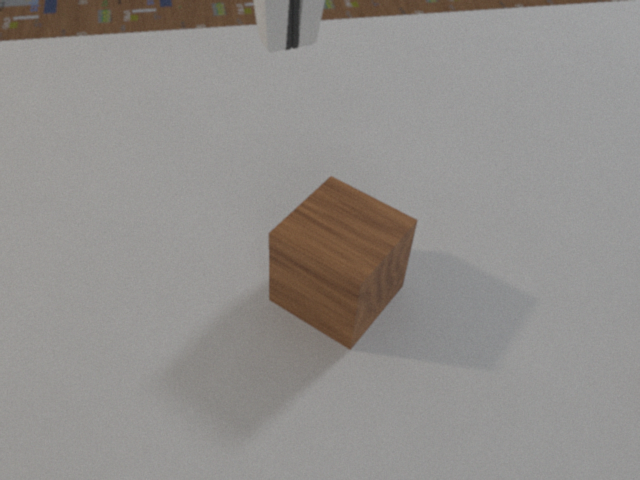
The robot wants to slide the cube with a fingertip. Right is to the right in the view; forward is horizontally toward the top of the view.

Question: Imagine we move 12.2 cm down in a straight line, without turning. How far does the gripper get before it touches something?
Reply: About 9.5 cm
